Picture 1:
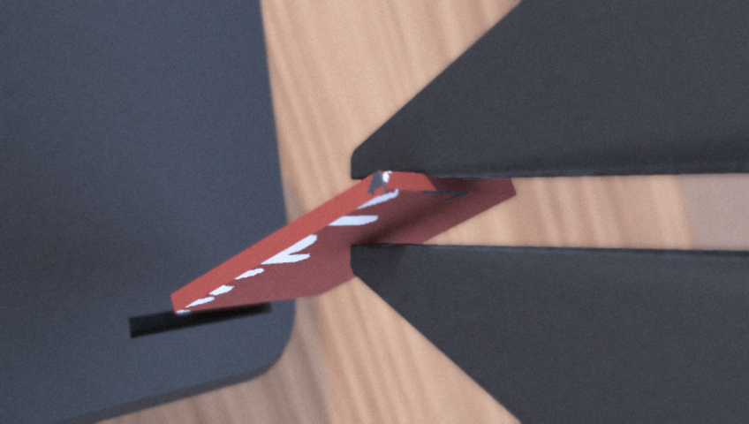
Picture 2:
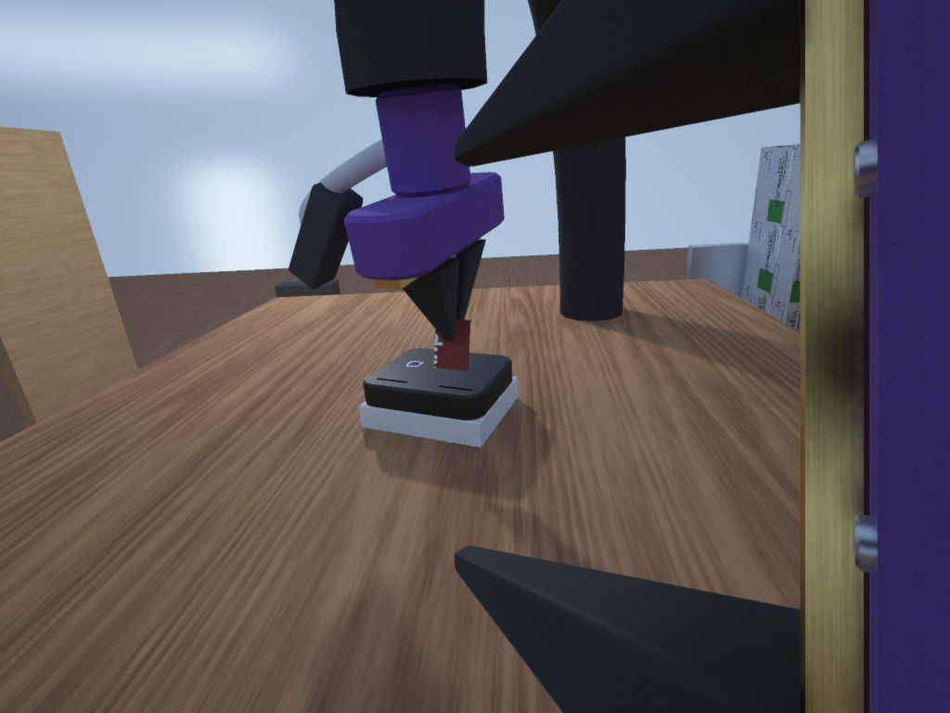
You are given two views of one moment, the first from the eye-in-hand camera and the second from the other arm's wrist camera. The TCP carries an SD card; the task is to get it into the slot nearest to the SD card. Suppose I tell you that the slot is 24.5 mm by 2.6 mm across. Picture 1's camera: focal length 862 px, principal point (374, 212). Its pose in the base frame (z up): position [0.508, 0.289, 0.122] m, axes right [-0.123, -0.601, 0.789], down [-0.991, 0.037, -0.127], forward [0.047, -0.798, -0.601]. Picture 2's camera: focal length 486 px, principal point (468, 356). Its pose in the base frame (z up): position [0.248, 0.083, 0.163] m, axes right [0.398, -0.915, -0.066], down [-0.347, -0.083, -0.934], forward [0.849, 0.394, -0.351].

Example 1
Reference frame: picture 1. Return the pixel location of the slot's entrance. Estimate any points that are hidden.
(206, 314)
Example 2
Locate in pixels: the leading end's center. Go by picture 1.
(251, 295)
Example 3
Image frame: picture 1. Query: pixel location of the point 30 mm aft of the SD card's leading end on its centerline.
(441, 191)
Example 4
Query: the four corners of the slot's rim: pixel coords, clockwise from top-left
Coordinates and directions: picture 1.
(128, 317), (269, 294), (272, 312), (130, 338)
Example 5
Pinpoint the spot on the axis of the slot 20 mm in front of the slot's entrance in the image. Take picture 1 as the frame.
(320, 305)
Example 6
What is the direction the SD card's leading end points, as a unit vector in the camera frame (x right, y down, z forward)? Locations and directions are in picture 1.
[-0.72, 0.40, 0.57]
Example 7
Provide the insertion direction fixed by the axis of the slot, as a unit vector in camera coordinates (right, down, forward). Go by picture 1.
[-0.79, 0.13, 0.60]
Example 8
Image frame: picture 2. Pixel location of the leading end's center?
(450, 369)
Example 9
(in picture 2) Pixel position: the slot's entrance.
(455, 388)
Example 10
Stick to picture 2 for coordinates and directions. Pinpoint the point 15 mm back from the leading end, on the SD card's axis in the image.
(451, 345)
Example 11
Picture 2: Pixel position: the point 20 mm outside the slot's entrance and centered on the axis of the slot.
(453, 359)
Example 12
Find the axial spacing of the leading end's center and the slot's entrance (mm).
12 mm
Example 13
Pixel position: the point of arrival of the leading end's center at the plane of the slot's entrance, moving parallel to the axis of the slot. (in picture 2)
(452, 386)
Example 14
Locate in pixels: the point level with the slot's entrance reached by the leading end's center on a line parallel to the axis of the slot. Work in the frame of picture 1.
(185, 302)
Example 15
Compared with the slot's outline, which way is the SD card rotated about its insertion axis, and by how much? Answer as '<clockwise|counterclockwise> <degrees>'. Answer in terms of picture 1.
clockwise 2
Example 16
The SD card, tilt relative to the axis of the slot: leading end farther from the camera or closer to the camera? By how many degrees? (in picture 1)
farther, 1°
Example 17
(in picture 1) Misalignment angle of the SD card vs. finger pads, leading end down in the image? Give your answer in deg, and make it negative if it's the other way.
24
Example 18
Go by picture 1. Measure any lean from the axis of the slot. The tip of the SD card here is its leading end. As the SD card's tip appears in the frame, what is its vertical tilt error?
Tip tilted down
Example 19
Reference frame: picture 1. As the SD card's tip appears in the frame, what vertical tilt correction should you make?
Tip tilted up
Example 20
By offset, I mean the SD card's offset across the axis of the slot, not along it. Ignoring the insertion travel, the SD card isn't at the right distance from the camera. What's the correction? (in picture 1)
Move it farther from the camera.
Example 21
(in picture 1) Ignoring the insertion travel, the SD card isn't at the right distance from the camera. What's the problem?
It's too close to the camera.
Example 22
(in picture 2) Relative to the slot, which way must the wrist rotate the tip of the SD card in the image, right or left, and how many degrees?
Right, 7 degrees
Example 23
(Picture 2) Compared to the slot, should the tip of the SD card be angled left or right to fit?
Right.
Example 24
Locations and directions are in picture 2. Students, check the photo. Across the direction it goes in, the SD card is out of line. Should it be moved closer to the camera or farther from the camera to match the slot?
Closer
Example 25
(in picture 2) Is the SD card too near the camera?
No
